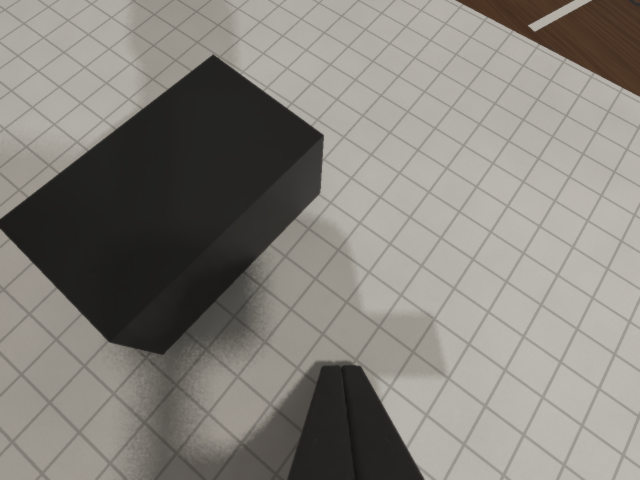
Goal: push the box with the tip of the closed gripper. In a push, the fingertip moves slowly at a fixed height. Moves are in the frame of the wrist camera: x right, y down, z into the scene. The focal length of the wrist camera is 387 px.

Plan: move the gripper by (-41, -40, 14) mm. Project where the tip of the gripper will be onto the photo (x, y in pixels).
(220, 243)

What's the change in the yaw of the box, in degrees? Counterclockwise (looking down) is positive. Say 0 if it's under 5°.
0
